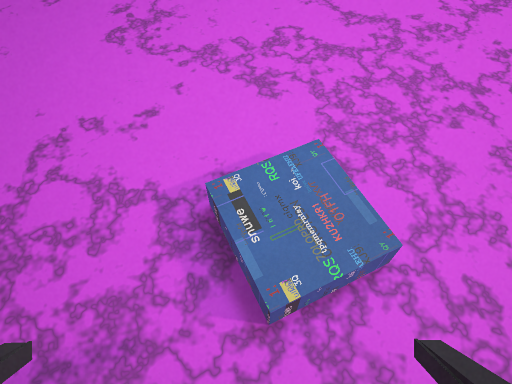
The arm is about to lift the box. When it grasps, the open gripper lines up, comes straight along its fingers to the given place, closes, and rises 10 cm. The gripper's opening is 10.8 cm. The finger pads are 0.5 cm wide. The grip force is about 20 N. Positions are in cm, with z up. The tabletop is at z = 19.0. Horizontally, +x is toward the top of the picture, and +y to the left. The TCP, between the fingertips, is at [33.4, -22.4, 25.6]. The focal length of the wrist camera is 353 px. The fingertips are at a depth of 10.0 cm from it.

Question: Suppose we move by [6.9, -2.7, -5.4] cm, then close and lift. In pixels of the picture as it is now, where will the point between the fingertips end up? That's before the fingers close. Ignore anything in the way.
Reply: [290, 224]

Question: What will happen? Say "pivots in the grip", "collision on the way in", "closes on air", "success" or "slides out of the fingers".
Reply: success

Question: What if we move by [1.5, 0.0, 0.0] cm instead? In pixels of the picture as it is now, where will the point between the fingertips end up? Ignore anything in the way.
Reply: [225, 294]

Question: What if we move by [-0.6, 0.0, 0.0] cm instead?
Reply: [221, 374]

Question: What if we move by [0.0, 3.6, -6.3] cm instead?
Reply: [152, 375]

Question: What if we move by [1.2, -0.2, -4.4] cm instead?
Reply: [237, 337]
